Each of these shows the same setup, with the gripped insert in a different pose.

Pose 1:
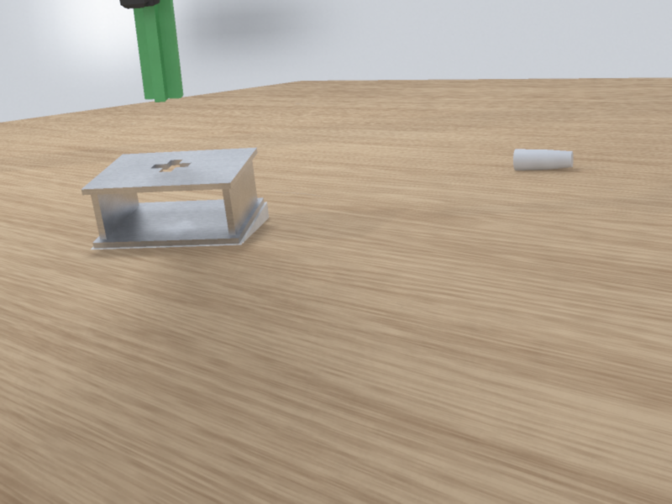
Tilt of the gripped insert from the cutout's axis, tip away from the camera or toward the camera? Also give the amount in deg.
1 degree away
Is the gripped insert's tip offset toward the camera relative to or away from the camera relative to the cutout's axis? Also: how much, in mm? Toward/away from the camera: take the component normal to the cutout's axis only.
5.6 mm away
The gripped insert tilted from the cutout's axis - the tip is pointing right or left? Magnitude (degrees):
3 degrees left
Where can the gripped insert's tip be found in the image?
(164, 97)
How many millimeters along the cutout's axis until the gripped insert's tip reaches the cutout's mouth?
29.0 mm

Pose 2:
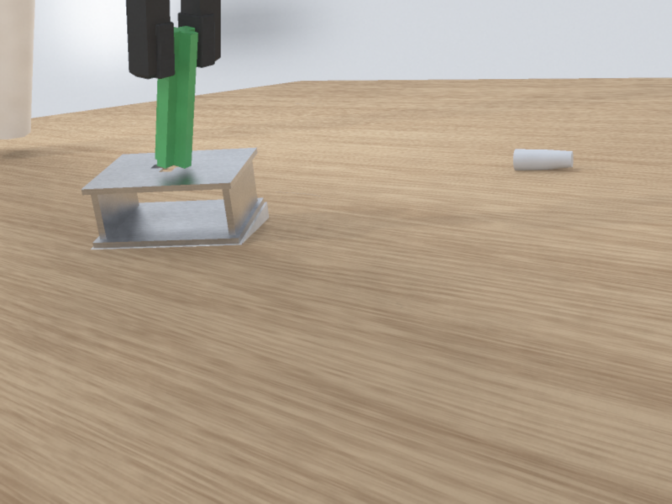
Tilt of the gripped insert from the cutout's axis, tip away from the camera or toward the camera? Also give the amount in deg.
5 degrees away
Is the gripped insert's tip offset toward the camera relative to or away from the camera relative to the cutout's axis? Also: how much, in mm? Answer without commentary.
8.1 mm toward
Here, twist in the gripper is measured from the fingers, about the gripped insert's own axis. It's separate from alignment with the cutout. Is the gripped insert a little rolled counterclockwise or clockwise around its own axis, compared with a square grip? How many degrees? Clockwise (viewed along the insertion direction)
2 degrees counterclockwise
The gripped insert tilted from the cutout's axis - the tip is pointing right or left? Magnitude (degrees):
11 degrees left
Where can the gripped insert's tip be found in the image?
(173, 163)
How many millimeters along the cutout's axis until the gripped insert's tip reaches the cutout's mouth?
3.4 mm

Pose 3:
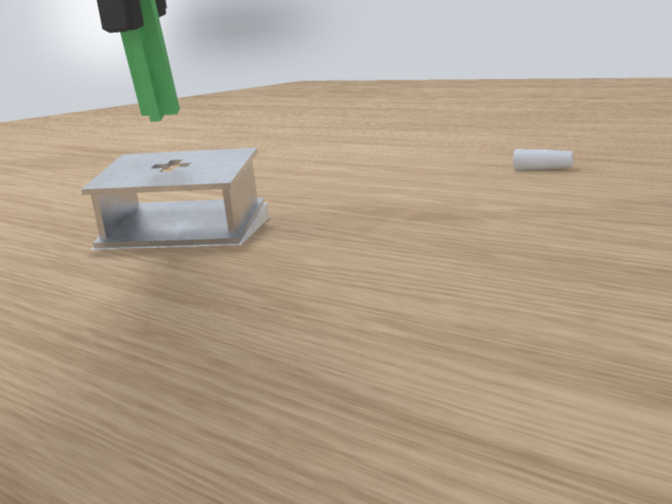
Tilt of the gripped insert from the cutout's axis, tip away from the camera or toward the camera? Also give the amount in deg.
12 degrees away
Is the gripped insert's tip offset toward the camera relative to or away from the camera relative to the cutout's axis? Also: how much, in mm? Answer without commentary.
0.1 mm away
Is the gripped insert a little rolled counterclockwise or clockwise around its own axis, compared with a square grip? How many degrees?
0 degrees
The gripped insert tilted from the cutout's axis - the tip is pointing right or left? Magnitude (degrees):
4 degrees right
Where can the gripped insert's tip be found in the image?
(161, 113)
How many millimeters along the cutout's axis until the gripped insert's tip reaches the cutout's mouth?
23.8 mm

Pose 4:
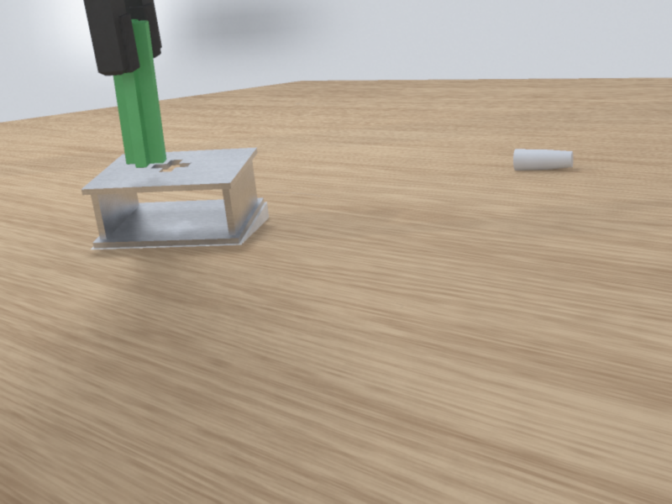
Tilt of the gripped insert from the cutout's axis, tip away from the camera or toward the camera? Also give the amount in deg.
1 degree toward
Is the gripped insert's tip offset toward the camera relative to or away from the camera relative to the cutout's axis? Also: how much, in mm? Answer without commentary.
17.0 mm toward
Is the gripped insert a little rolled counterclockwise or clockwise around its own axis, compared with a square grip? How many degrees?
4 degrees counterclockwise
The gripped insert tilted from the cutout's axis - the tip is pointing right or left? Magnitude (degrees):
2 degrees left
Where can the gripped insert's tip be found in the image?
(146, 162)
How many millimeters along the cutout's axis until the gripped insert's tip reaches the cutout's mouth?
7.9 mm

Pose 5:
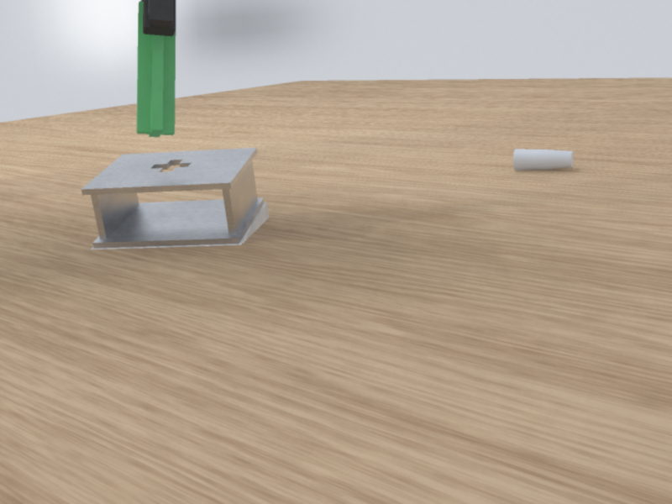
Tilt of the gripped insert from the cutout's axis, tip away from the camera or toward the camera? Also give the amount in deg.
26 degrees toward
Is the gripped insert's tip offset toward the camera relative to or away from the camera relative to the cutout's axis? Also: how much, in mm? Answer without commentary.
1.4 mm away
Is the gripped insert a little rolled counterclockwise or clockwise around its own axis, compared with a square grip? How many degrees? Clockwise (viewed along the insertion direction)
0 degrees
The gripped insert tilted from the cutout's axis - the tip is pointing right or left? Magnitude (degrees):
10 degrees left
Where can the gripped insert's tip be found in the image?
(155, 133)
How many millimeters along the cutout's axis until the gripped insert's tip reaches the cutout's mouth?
14.9 mm
